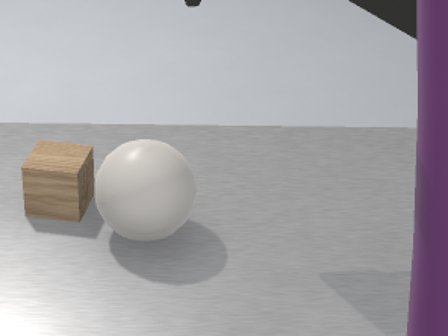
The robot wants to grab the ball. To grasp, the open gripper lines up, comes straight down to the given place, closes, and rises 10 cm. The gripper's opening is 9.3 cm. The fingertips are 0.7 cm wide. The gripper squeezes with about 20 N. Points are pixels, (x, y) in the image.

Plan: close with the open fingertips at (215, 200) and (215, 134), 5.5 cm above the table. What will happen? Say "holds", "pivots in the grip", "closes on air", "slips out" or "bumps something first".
closes on air
